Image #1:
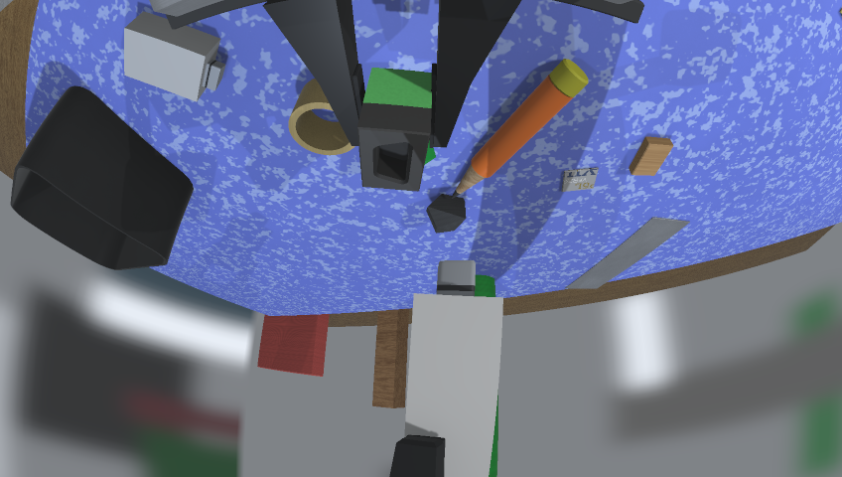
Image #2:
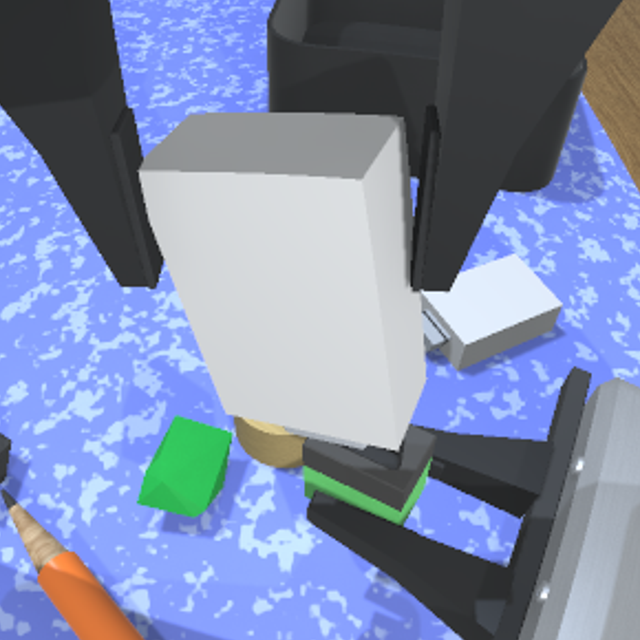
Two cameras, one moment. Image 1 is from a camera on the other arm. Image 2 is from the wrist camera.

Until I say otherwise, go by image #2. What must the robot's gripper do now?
Swing the held fitting's rear end 9° right and 4° closer to the camera, pivoting on its leading end. Twist it 8° clockwise, as seen from its rear end. Move the held fitting 7.7 mm right and 14.6 mm farther from the camera. Then guide it straight in.
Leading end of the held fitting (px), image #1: (455, 265)
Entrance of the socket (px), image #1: (391, 164)
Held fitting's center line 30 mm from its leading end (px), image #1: (447, 397)
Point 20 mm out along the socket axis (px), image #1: (384, 234)
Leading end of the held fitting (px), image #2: (332, 425)
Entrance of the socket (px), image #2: (370, 439)
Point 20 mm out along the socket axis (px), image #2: (375, 383)
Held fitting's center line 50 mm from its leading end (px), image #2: (275, 184)
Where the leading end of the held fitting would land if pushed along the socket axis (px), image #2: (331, 495)
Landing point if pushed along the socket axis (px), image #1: (454, 171)
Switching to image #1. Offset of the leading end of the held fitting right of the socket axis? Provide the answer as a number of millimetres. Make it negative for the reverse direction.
16.4
